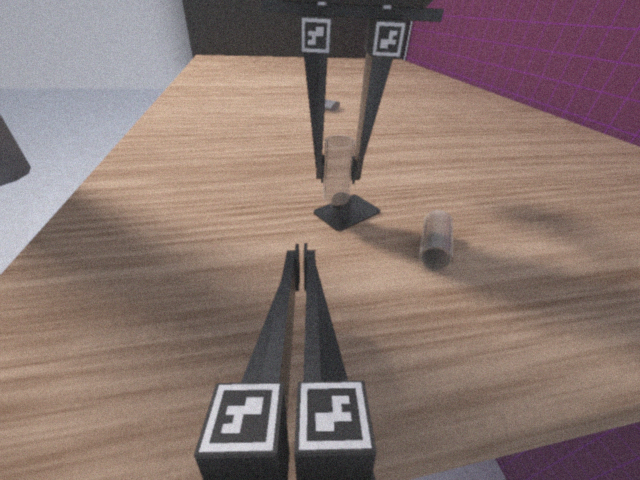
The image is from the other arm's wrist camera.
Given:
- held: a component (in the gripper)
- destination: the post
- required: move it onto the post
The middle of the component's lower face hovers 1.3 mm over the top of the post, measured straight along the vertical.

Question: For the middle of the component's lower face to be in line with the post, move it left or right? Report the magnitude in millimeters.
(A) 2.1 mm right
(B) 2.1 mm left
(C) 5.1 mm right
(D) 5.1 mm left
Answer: C

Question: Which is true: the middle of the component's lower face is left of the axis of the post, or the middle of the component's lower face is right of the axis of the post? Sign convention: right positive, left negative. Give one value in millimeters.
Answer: -5.1

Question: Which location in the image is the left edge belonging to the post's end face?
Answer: (334,195)

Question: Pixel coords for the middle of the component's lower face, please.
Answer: (335,197)

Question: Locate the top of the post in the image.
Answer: (342,196)

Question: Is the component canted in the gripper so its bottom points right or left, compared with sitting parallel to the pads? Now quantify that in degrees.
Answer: Right, 1°

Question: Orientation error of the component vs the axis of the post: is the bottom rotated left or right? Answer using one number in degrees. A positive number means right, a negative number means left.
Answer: 1

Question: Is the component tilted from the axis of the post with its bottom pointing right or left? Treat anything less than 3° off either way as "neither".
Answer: neither
